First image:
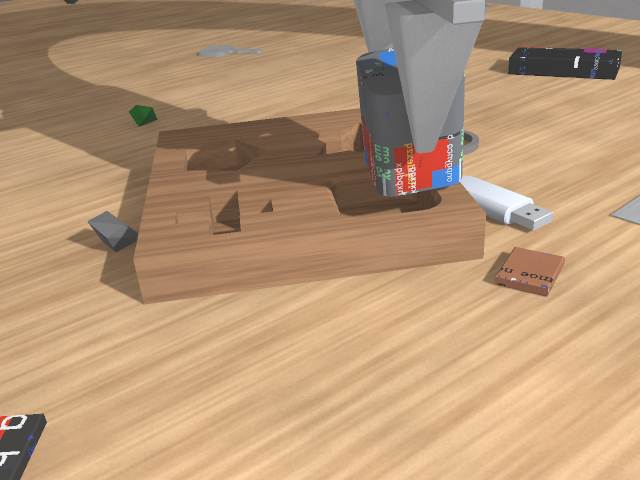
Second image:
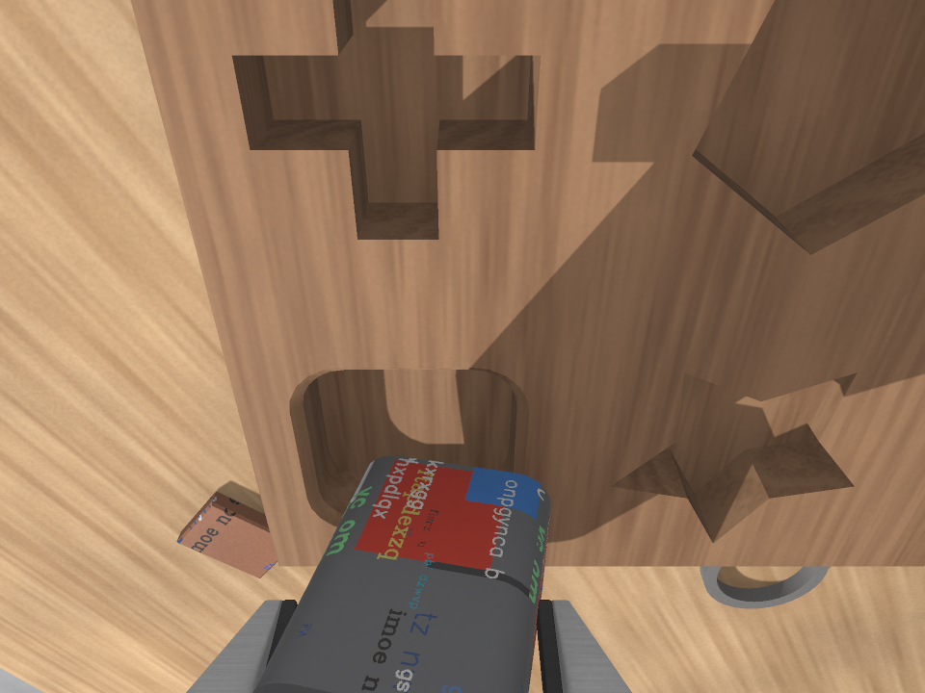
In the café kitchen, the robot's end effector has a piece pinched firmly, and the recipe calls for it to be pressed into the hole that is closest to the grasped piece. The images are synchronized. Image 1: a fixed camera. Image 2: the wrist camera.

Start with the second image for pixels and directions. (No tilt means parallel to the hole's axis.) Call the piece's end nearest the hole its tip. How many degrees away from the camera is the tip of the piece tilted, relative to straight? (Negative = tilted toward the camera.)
4°
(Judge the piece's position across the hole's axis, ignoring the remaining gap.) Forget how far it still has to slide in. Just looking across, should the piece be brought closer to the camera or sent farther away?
closer
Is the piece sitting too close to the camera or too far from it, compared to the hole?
Too far
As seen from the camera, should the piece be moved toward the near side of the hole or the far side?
near
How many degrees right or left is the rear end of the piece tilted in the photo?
12° left.
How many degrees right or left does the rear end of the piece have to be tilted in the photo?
12° right.
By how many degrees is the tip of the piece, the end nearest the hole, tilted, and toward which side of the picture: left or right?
12° to the right
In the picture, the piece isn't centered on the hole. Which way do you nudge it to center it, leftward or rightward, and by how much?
Leftward, 9.1 mm
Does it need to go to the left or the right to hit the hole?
left
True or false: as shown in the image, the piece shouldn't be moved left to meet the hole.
False
